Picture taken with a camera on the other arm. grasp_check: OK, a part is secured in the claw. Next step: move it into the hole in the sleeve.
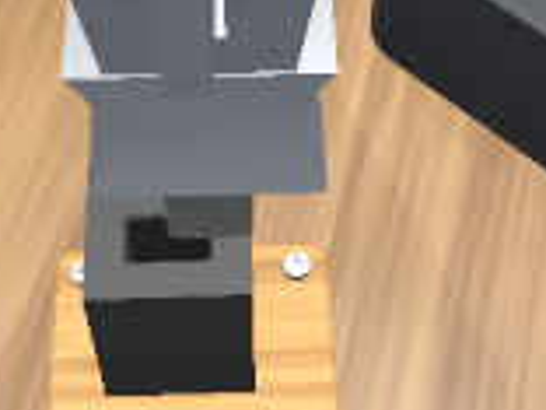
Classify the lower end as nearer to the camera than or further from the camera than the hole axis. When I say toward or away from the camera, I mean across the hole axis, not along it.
nearer

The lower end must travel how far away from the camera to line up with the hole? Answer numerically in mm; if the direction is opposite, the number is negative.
+5.1

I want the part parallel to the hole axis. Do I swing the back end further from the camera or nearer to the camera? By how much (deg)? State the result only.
0.0°

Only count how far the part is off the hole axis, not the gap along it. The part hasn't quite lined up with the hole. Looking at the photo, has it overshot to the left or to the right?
It has overshot to the right.

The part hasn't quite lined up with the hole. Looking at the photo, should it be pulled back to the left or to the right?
It should be pulled back to the left.
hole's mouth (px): (167, 237)
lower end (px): (211, 220)
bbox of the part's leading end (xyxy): [176, 202, 246, 238]
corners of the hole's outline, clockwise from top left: (126, 217), (209, 214), (210, 258), (125, 261)
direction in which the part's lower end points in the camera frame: [0.02, 0.58, 0.82]
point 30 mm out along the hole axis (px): (152, 112)
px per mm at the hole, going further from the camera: 6.1
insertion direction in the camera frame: [0.02, 0.58, 0.82]
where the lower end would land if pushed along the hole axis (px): (214, 264)
